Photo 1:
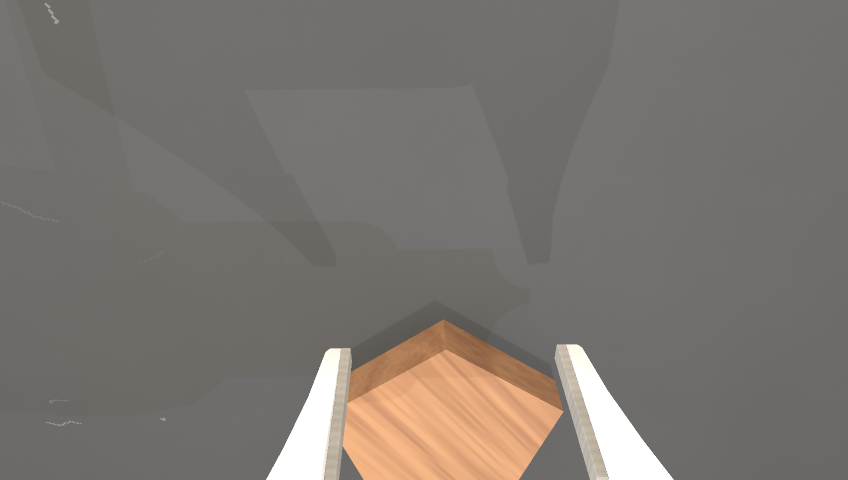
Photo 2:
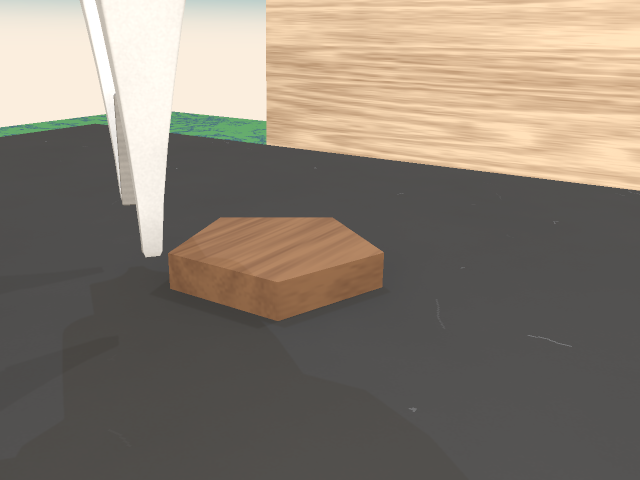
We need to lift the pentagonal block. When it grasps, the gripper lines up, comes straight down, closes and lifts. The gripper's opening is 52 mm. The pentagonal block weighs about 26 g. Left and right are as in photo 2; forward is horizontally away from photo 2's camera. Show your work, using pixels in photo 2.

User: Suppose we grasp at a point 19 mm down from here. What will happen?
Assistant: Open fingertips: (133, 255) and (154, 311)
Their height above the table: 4 mm
Way in: clear.
Between the pads: nothing. They close 6 mm to the side of it.
Answer: The fingers miss it, and close on air.
